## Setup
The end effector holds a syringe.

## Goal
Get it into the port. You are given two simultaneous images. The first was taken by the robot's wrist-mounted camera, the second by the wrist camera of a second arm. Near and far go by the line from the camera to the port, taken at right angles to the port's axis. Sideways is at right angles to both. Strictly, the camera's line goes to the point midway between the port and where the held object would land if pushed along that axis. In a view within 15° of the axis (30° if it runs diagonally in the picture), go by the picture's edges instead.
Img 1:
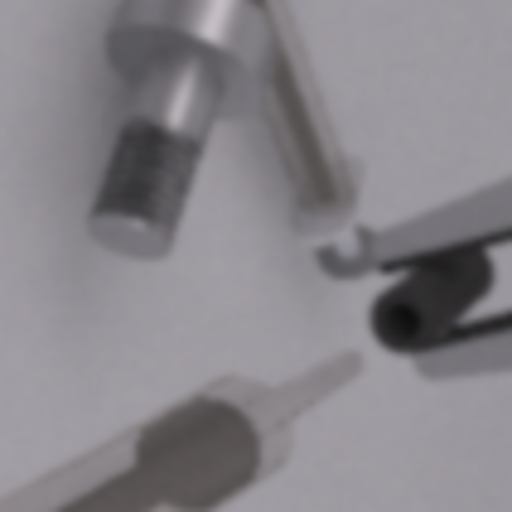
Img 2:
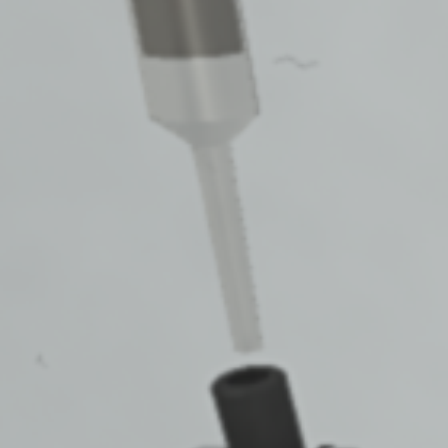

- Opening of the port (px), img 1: (402, 322)
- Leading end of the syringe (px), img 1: (351, 362)
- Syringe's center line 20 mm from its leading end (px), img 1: (266, 413)
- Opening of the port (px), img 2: (247, 377)
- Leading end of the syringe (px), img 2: (249, 348)
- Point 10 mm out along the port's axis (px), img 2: (222, 287)
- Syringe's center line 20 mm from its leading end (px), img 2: (214, 162)
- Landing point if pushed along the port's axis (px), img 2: (249, 351)
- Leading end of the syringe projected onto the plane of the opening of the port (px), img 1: (351, 361)

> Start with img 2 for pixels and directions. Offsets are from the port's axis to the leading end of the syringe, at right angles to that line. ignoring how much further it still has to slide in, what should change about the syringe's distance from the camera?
make it closer

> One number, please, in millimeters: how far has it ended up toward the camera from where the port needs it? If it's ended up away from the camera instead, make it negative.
-7.2 mm

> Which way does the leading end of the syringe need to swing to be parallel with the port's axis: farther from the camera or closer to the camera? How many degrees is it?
4 degrees farther

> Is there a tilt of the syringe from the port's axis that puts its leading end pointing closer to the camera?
Yes

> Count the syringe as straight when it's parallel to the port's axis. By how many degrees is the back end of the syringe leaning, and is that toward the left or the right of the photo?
4°, toward the right.

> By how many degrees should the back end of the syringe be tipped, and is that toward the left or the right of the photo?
4°, toward the left.

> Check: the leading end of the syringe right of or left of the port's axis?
Right

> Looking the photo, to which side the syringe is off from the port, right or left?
Right

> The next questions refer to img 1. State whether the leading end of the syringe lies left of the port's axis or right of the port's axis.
Left

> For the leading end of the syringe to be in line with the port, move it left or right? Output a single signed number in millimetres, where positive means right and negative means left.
5.8

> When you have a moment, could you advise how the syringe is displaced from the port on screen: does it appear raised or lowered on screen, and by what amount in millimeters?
Lowered, 4.4 mm

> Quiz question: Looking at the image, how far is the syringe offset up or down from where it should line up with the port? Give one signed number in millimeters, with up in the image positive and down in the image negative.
-4.4 mm
